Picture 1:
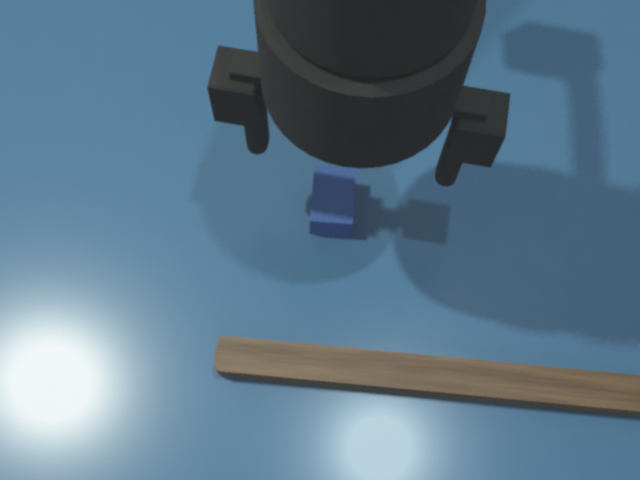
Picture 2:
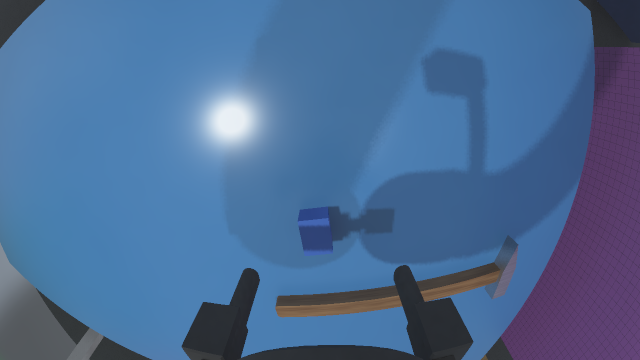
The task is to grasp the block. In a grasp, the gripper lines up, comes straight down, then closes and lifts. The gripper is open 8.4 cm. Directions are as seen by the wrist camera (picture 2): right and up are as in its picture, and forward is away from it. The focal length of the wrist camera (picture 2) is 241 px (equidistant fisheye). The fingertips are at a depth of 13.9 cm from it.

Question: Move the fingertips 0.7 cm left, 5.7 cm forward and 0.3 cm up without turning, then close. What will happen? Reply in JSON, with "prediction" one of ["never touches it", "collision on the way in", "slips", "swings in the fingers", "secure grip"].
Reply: {"prediction": "secure grip"}
